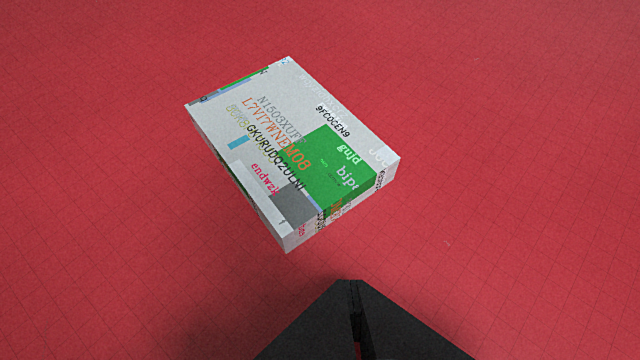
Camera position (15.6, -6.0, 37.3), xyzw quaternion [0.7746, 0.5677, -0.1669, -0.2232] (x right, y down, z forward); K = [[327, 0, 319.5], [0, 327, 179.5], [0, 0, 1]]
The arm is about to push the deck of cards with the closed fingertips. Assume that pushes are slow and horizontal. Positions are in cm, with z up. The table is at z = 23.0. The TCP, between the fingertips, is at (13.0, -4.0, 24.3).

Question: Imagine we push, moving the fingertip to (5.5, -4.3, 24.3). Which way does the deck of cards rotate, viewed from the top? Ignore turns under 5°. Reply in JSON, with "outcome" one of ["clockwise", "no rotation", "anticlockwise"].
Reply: {"outcome": "no rotation"}

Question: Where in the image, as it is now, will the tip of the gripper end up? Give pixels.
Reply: (292, 147)

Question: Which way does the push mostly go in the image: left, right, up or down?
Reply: up

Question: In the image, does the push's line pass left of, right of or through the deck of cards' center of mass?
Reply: Through it

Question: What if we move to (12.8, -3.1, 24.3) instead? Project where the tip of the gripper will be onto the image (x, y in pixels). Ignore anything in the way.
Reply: (369, 280)

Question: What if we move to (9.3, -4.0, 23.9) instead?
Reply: (321, 215)

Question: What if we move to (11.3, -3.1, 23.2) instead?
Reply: (353, 254)

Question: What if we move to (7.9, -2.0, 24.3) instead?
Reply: (352, 174)
